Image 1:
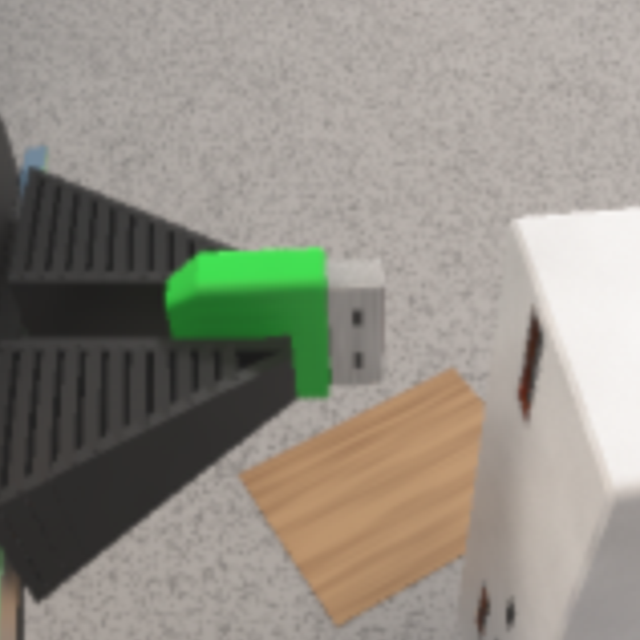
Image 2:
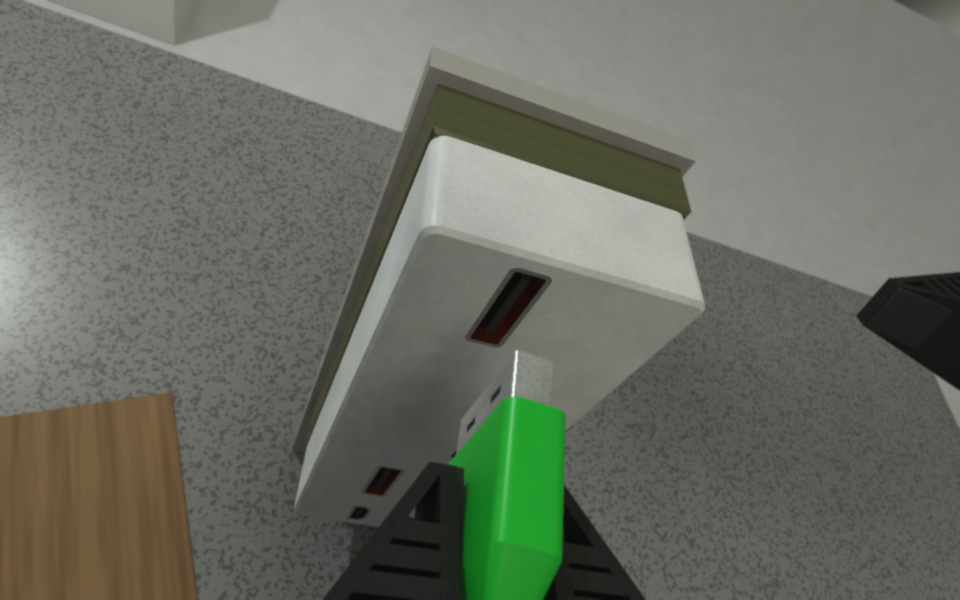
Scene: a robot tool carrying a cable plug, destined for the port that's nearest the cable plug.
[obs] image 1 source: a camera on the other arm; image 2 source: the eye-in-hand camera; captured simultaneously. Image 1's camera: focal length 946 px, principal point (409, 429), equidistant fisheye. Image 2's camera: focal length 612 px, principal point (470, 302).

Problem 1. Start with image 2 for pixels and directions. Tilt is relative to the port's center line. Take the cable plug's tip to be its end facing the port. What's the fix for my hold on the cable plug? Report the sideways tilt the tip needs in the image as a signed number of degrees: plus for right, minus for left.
-5°
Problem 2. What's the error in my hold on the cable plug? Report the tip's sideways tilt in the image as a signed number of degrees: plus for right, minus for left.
5°
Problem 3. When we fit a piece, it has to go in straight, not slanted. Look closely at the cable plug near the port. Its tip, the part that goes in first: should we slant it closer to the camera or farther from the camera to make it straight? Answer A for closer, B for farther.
A
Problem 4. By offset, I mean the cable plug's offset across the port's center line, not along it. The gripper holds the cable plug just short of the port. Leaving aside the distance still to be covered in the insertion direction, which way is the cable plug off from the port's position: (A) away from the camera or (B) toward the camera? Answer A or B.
B
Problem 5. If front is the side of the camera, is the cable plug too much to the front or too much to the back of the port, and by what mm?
Too much to the front, 12.7 mm.
